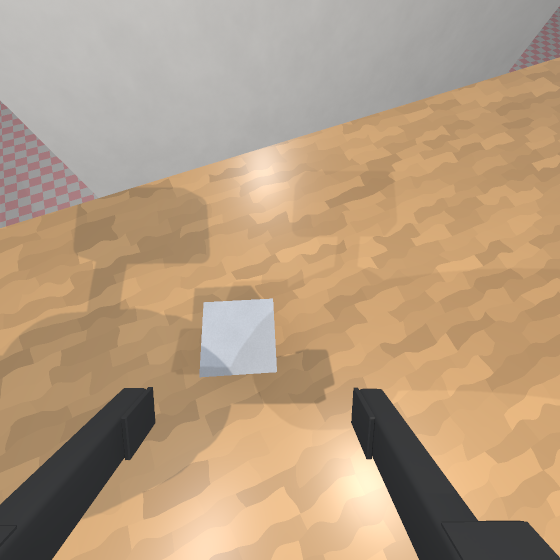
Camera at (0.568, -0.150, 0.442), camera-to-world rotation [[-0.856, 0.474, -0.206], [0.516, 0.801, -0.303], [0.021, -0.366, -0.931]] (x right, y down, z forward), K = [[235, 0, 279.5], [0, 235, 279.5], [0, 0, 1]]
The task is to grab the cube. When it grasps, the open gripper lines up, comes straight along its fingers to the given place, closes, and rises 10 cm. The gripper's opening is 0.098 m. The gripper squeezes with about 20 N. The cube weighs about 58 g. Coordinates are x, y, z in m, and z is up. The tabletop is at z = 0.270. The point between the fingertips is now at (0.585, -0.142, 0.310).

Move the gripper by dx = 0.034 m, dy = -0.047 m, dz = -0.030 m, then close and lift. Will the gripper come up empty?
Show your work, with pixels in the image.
Open fingertips: (100, 359) and (253, 360)
Their height above the table: 0.010 m
Way in: a finger hits the cube at (248, 373).
Answer: Yes.
